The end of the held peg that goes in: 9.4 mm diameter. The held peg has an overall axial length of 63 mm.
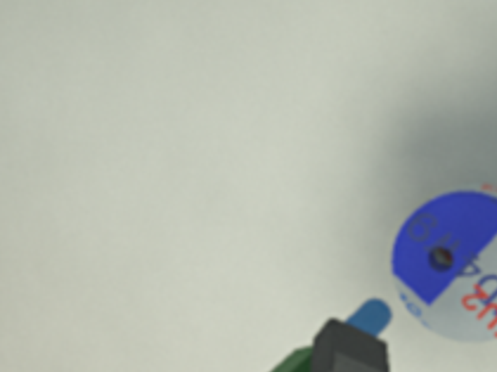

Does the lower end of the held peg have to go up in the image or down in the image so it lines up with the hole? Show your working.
Tip at (376, 313), hole at (440, 259)
Gap along the axis ≈ 71.2 mm
Pushed straight in, it lands at (443, 247)
Its miss has a component of 12.7 px up in the image
Scale that way ≈ 2.51 px/mm
Offset = 12.7 / 2.51 = 5.1 mm
Final answer: Down
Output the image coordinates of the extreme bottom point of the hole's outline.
(439, 272)
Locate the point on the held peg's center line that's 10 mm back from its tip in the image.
(363, 326)
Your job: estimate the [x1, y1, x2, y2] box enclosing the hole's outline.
[427, 246, 453, 272]
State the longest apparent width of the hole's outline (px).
27 px
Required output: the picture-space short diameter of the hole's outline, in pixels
25 px
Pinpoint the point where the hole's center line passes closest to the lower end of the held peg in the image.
(373, 329)
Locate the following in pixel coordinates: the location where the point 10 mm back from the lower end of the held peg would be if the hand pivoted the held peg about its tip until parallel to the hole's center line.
(363, 326)
